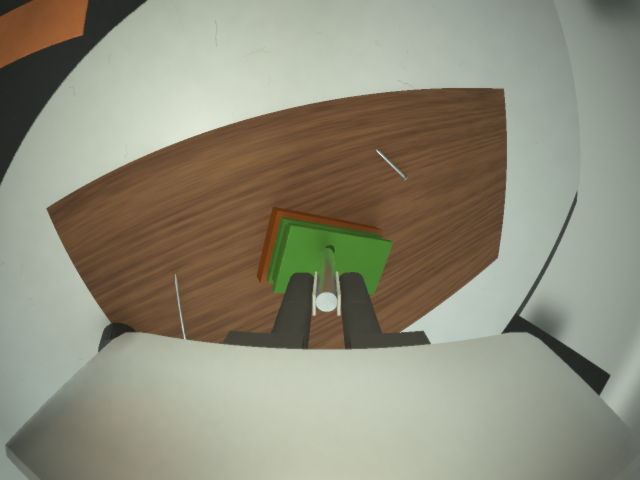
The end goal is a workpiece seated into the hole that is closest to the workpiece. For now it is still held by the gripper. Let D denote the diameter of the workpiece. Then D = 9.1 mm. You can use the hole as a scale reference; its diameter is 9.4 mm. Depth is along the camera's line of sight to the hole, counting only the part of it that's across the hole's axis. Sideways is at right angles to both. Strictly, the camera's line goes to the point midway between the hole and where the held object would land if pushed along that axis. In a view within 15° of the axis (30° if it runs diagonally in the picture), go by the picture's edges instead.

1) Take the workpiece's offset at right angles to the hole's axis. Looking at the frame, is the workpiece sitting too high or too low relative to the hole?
Too low
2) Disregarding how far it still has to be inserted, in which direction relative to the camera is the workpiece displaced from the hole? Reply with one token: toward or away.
toward
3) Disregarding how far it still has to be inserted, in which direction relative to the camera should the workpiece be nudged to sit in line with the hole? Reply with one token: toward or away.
away
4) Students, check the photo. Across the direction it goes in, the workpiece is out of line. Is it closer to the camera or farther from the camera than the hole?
Closer
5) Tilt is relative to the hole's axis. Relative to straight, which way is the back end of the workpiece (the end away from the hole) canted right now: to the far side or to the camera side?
Camera side
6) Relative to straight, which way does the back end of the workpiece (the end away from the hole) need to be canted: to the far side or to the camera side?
Far side
